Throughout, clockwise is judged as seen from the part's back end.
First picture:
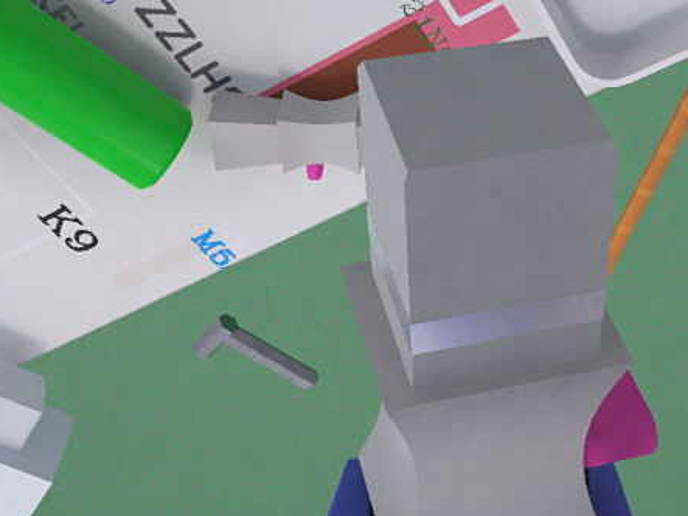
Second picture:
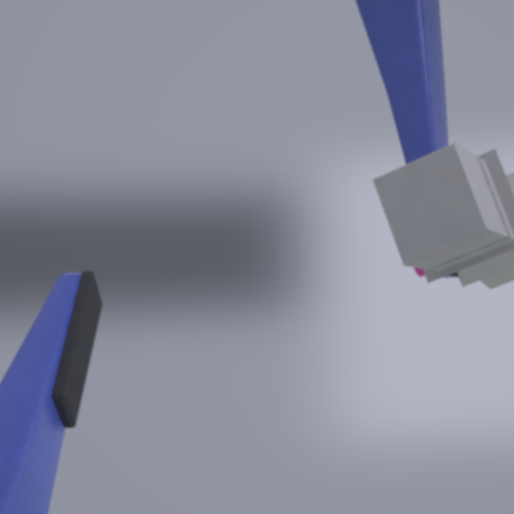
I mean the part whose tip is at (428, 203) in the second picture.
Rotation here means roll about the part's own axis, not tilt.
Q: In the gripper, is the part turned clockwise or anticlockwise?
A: Clockwise

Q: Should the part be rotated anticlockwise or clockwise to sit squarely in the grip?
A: Anticlockwise

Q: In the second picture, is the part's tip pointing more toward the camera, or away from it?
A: Toward
